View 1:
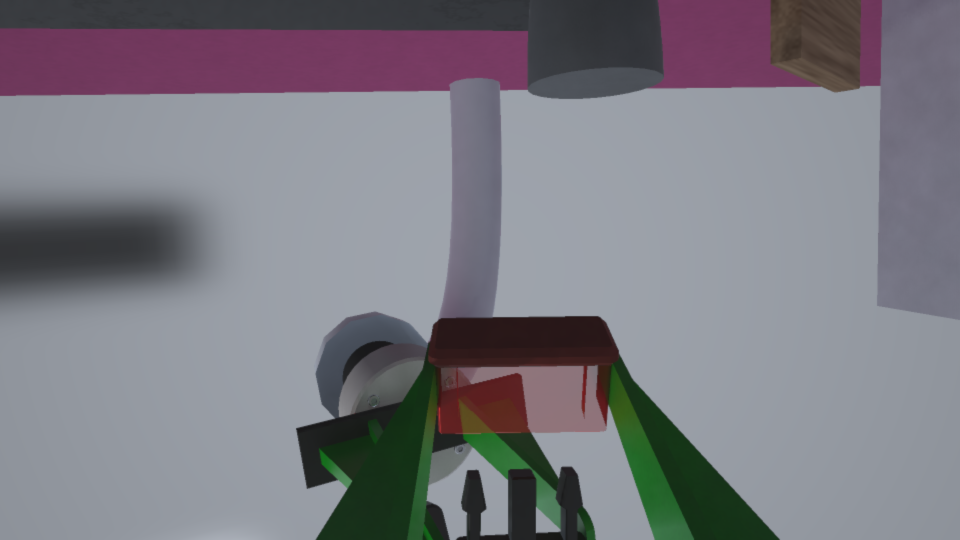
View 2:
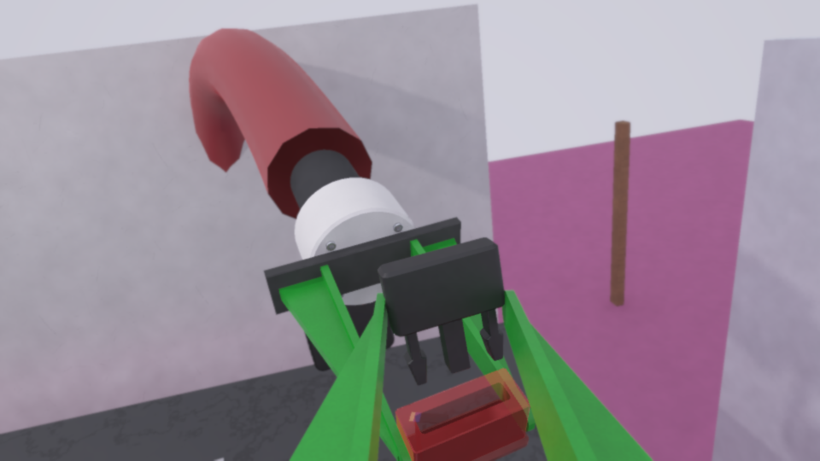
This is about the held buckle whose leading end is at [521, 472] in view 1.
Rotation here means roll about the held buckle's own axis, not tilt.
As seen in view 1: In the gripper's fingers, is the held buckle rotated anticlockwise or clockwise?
Clockwise

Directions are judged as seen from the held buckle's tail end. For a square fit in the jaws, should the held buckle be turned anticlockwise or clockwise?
Clockwise

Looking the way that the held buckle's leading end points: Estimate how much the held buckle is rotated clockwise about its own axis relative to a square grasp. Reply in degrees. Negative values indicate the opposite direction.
-14

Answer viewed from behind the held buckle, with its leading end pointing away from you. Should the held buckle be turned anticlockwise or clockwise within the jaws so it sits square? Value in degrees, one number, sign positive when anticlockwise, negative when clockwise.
-14
